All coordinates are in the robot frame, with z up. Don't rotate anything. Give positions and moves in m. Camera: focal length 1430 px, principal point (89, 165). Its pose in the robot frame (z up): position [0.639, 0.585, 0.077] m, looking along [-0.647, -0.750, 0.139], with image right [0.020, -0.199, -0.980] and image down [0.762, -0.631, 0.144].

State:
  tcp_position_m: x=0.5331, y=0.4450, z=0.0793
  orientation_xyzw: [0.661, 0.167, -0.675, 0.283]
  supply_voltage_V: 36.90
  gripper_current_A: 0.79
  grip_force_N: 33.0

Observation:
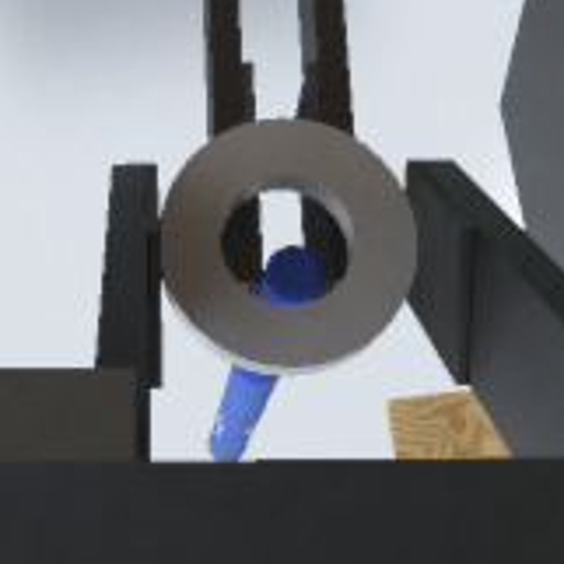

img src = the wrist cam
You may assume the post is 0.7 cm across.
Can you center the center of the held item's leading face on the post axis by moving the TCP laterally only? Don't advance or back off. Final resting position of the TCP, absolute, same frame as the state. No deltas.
x=0.5348, y=0.4441, z=0.0780
